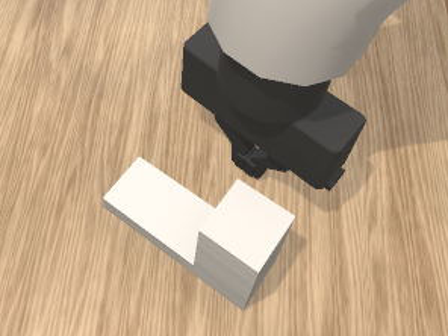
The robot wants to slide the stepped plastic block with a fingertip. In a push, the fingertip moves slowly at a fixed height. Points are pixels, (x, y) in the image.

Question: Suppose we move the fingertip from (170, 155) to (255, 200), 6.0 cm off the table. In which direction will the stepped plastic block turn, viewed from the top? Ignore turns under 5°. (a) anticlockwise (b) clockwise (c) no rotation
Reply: b
